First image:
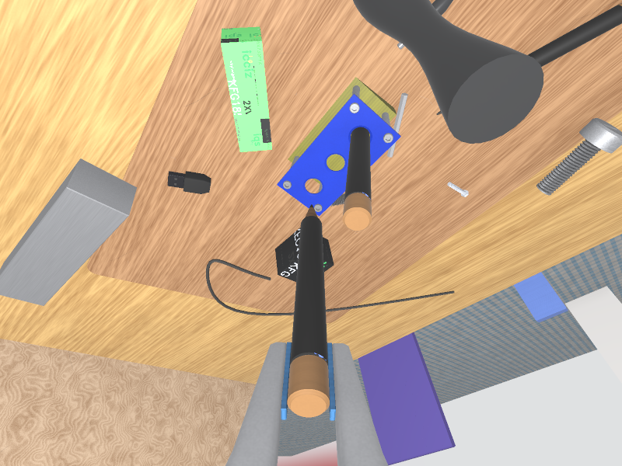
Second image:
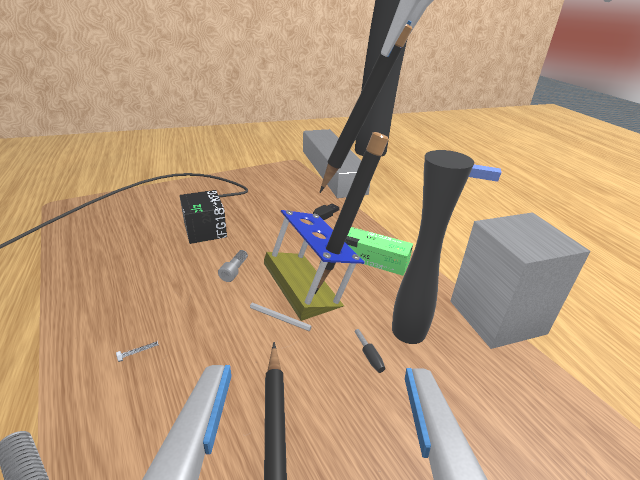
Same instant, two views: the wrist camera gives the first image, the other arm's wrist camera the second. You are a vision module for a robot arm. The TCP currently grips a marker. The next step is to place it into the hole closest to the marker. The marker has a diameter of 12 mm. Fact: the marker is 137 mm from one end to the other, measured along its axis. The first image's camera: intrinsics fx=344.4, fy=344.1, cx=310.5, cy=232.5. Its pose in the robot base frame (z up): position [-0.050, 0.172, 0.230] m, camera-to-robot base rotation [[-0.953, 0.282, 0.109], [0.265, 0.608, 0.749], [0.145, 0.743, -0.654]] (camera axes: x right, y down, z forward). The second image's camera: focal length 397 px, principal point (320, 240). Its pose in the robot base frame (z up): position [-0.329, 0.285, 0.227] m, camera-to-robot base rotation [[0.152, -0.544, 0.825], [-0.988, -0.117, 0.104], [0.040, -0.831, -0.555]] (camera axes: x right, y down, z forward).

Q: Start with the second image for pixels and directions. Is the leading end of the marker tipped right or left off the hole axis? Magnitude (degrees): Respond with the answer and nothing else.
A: 5 deg left
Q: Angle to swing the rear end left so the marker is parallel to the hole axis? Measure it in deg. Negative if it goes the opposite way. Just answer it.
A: 5
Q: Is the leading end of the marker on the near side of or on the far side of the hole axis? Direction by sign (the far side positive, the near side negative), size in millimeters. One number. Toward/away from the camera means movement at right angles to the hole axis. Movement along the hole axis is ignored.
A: -3
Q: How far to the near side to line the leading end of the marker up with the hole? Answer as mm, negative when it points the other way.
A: -3
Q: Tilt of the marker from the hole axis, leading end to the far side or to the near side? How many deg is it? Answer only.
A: 9 deg to the far side
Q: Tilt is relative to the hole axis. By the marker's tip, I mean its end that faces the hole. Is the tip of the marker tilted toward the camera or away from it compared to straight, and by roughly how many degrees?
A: Away from the camera, 9°
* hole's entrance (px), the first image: (313, 186)
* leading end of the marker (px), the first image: (311, 205)
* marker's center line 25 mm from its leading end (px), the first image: (311, 223)
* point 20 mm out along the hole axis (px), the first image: (309, 201)
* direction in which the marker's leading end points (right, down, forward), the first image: [0.01, -0.48, 0.88]
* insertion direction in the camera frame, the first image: [0.13, -0.59, 0.80]
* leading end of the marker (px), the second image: (320, 192)
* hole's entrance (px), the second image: (307, 220)
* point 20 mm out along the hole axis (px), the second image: (314, 200)
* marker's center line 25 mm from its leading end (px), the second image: (332, 167)
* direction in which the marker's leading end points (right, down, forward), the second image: [-0.41, 0.75, 0.52]
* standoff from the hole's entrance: 29 mm
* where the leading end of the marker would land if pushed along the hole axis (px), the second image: (308, 222)
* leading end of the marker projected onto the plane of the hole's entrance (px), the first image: (316, 183)
